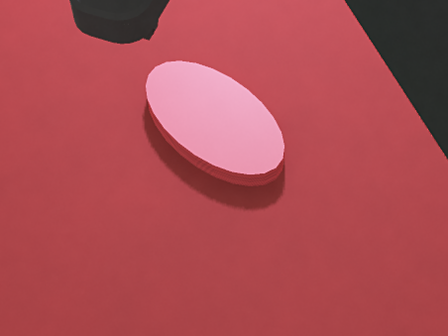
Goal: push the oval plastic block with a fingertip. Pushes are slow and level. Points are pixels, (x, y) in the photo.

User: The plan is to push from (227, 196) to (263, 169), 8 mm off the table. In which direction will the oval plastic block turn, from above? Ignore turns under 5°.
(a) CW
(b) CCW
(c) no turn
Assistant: b
